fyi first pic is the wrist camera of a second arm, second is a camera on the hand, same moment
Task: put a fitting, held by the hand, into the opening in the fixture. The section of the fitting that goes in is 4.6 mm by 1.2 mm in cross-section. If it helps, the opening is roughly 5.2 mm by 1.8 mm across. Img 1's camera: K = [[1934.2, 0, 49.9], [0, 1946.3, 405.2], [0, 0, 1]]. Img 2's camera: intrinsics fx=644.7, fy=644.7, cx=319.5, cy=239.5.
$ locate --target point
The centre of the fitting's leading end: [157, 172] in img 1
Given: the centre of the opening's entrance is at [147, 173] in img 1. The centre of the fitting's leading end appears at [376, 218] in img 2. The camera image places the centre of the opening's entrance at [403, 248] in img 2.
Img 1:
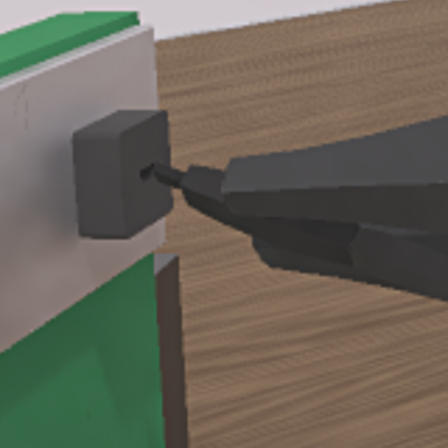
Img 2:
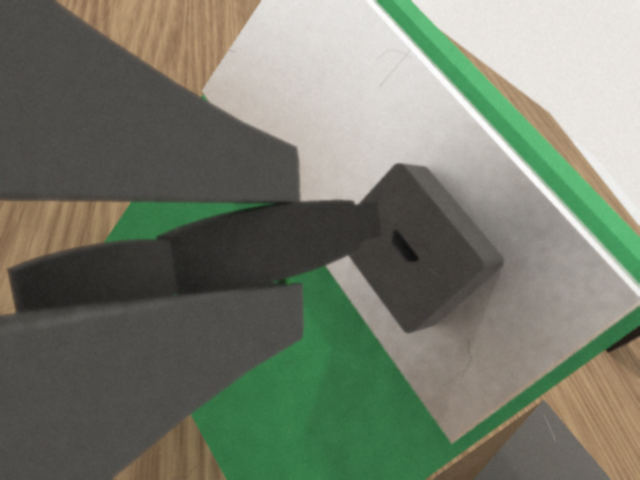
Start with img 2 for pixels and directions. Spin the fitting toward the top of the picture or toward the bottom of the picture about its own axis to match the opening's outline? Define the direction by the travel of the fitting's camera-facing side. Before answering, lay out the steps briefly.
Across its tip, its midline runs from [374, 200] to [378, 235]
Matched to the opening, that would run from [366, 205] to [385, 231]
So it's rolled about 41° toward the bottom of the picture
Answer: up
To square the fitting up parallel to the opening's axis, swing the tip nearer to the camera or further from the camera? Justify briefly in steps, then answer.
If it were straight, the fitting would be seen about 31° from end-on
It's seen about 48° from end-on
Its back end leans 48 - 31 = 17° further from the camera, so its tip points nearer to the camera
Answer: further
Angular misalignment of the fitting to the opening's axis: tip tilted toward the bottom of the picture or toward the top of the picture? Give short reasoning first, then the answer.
Tip at [376, 218]
30 mm back along its center line: [154, 268]
If it were straight, that would be at [198, 220]
The difference has a component of 45.6 px toward the bottom of the picture
At about 10.75 px/mm, that's 45.6 / 10.75 = 4.2 mm
Its back end leans asin(4.2 / 30) = 8° that way, so its tip points toward the top of the picture
Answer: up
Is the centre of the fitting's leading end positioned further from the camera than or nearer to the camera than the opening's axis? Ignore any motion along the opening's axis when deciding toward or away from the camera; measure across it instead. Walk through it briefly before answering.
Img 2: tip at [376, 218], opening at [403, 248]
Img 1: tip at [157, 172], opening at [147, 173]
Let g be the gap along the axis, d the offset away from img 2's camera, and s the offset downward in img 2
s ≈ -4.0 mm
In img 2 it looks 3.0 mm out along the axis: 0.49 g + 0.87 d + 0.04 s = 3.0
In img 1 it looks 1.3 mm out along the axis: 0.93 g - 0.17 d + 0.34 s = 1.3
Solving: g = 3.2 mm, d = 1.8 mm
Answer: further
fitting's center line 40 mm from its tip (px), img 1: [440, 277]
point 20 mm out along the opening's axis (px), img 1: [289, 175]
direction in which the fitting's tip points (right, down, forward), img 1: [-0.86, -0.36, 0.35]
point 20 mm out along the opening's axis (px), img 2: [308, 256]
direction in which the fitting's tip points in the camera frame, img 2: [0.78, -0.18, 0.60]
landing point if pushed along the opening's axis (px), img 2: [389, 218]
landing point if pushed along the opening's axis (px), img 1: [134, 172]
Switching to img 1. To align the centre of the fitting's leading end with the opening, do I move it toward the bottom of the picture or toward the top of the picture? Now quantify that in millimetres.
down, 0.1 mm
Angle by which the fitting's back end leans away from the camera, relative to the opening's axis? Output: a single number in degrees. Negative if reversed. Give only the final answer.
0
